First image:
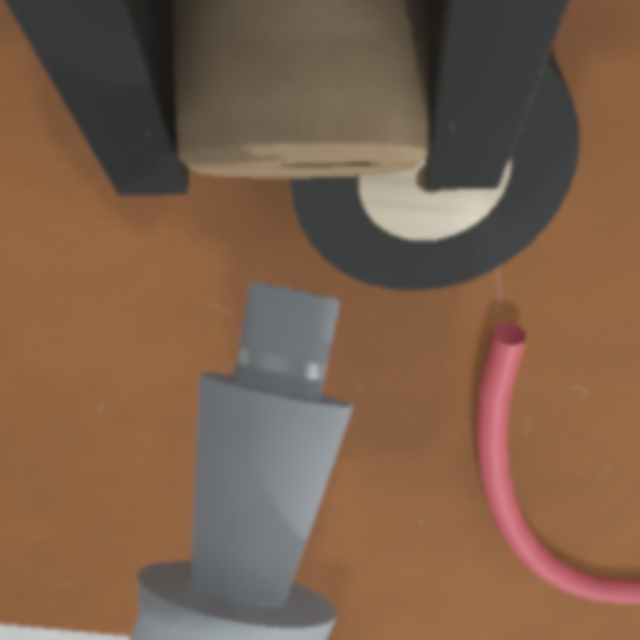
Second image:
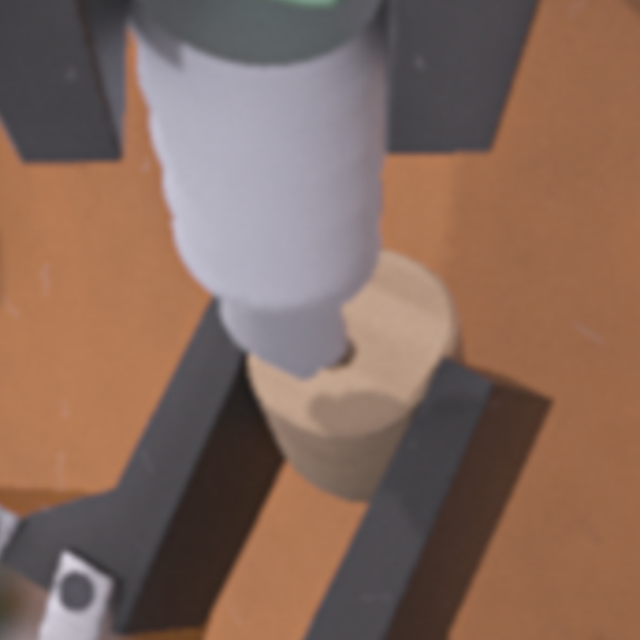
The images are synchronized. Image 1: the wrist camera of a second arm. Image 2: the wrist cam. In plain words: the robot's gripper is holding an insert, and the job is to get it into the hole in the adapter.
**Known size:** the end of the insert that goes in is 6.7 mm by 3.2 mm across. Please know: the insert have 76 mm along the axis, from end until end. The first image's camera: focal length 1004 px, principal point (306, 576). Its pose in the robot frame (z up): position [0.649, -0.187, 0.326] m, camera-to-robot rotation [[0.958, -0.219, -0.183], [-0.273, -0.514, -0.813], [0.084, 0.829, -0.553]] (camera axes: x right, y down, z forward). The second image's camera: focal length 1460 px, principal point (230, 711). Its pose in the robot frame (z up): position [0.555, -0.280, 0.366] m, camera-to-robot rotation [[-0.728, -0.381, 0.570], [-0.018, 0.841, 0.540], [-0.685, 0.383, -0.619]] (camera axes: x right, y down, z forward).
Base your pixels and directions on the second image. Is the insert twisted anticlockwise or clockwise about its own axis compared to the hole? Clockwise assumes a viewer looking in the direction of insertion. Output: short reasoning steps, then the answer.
Across its leading end, its midline runs from (255, 340) to (319, 372)
Matched to the hole, that would run from (257, 337) to (317, 375)
So it's rolled about 5° anticlockwise
Answer: anticlockwise
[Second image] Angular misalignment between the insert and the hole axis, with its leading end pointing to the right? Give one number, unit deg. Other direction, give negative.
-7
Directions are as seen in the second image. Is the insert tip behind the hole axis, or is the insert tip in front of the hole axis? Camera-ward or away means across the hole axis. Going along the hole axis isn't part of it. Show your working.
The second image: leading end at (287, 356), hole at (321, 344)
The first image: leading end at (295, 290), hole at (330, 164)
Let g be the gap along the axis, d the offset away from the second image's camera, and s the offset to the right in the second image
s ≈ -3.3 mm
In the second image it looks 0.1 mm out along the axis: 0.54 g + 0.84 d + 0.02 s = 0.1
In the first image it looks 8.4 mm out along the axis: 1.0 g + 0.05 d + 0.07 s = 8.4
Solving: g = 8.9 mm, d = -5.5 mm
Answer: in front
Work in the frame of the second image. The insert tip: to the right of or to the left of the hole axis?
left
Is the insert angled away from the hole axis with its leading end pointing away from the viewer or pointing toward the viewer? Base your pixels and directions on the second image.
away
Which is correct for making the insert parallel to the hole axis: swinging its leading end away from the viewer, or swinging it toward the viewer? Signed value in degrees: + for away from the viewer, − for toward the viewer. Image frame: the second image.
-10
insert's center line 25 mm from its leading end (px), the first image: (234, 609)
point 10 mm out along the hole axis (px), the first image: (330, 301)
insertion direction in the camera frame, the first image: [-0.01, -0.95, -0.30]
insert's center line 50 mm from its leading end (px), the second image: (257, 6)
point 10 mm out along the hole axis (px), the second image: (302, 288)
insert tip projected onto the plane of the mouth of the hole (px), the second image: (305, 403)
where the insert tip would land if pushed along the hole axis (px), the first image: (293, 157)
